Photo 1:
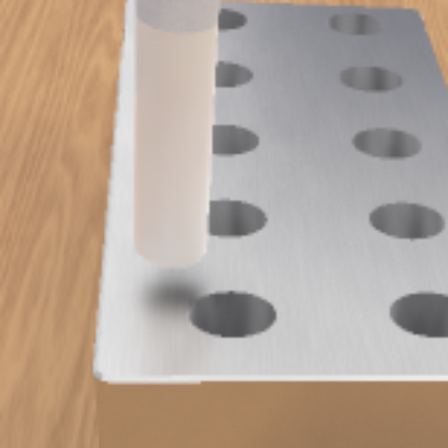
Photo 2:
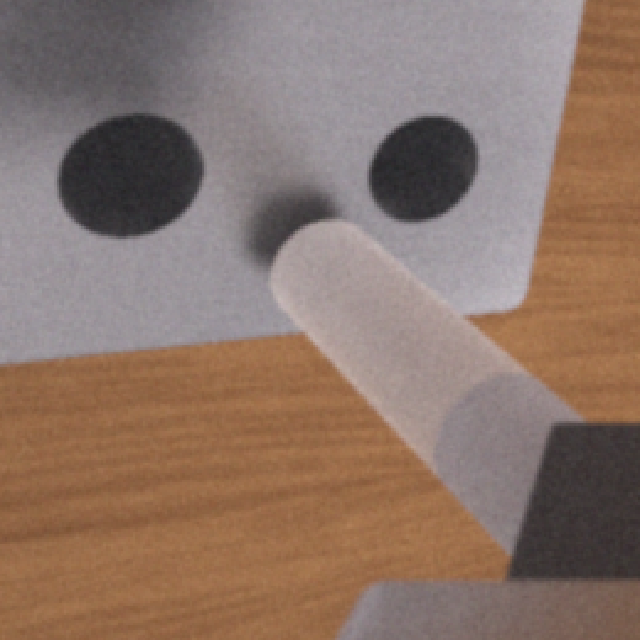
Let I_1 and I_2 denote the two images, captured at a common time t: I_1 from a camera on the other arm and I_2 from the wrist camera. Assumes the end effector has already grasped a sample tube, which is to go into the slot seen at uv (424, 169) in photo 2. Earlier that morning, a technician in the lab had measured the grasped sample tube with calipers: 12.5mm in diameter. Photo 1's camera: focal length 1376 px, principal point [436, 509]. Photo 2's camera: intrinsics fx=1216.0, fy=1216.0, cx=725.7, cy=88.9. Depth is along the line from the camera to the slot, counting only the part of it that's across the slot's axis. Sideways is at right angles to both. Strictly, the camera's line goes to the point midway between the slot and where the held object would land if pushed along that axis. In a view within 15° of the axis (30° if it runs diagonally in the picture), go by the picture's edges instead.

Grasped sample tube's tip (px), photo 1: [170, 250]
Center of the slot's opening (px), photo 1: [232, 314]
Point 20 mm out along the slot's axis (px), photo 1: [232, 205]
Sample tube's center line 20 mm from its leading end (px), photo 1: [173, 144]
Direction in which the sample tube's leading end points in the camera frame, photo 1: [-0.15, 0.74, 0.66]
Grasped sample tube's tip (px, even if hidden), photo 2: [319, 266]
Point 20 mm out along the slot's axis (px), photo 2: [494, 235]
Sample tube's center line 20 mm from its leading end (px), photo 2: [393, 337]
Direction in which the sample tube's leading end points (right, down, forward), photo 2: [-0.64, -0.28, 0.72]
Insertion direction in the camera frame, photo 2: [-0.59, -0.33, 0.74]
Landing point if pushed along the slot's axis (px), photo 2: [307, 250]
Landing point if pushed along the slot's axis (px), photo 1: [171, 273]
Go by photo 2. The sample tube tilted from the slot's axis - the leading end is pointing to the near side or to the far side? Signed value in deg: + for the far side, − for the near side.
0
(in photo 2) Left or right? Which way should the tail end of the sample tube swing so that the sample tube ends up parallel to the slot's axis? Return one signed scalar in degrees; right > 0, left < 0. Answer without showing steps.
-4
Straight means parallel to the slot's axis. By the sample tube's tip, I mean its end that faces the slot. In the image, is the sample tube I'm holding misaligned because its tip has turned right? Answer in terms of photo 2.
No
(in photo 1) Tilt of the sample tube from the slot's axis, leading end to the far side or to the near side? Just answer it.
Far side
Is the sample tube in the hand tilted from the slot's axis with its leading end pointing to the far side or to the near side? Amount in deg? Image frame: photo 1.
3° to the far side
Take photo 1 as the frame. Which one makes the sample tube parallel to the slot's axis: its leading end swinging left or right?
Right
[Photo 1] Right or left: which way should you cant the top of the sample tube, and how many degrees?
Left, 3 degrees
